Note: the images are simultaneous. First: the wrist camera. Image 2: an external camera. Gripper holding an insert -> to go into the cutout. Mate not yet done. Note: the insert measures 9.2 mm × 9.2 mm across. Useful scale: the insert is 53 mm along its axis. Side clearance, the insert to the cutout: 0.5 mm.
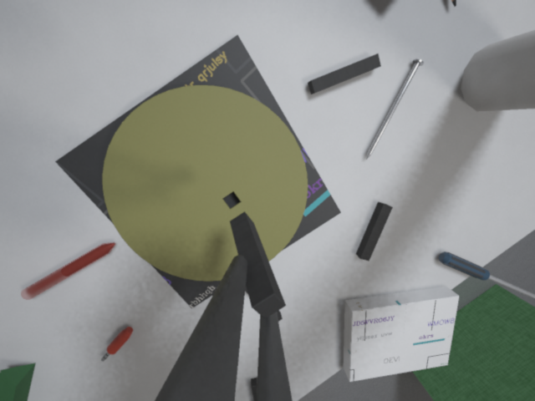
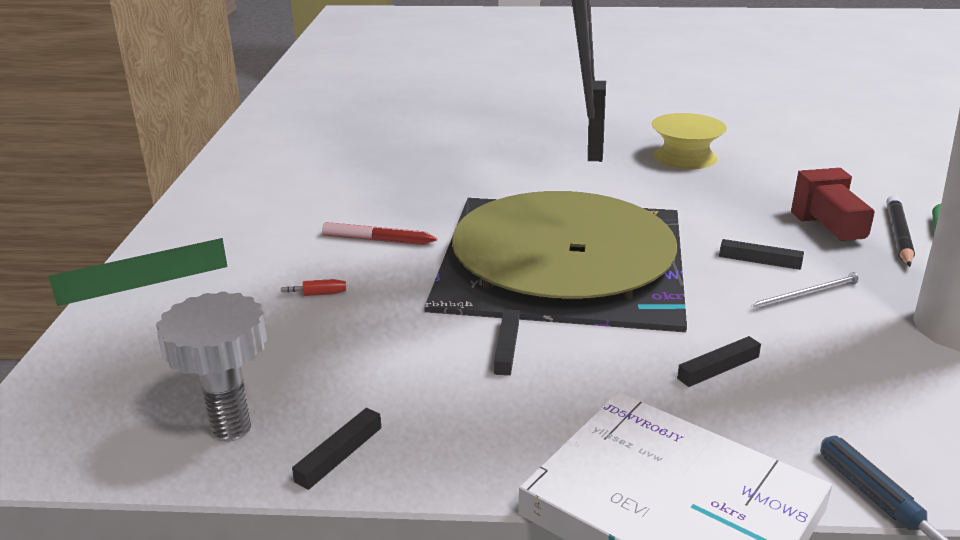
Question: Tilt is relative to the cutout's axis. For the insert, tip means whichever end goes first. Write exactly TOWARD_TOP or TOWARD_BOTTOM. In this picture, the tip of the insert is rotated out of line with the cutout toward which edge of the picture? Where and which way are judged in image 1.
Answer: TOWARD_TOP

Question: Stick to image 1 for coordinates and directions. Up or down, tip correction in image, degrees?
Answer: Down 14.6°

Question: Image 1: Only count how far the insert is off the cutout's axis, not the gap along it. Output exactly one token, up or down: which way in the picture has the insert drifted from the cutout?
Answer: up

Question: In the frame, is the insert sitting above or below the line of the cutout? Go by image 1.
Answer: Above

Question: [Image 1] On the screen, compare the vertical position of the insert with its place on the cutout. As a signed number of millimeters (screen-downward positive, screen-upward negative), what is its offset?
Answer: -6 mm

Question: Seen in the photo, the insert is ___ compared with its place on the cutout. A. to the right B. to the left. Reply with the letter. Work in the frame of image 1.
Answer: A

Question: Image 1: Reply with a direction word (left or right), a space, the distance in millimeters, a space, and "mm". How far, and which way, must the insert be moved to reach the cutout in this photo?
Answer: left 6 mm

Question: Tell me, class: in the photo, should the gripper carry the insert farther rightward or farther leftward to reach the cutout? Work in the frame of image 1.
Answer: It should carry it farther leftward.

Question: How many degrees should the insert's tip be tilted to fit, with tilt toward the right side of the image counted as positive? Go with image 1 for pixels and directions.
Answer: 8.4°
